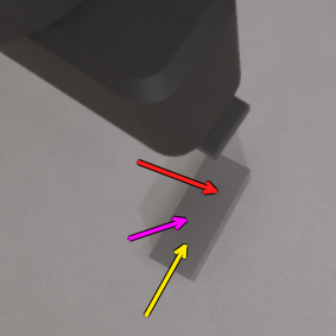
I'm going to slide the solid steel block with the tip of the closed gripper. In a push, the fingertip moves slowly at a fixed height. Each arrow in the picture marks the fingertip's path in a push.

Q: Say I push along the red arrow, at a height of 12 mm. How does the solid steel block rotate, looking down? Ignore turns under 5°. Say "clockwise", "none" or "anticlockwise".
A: clockwise
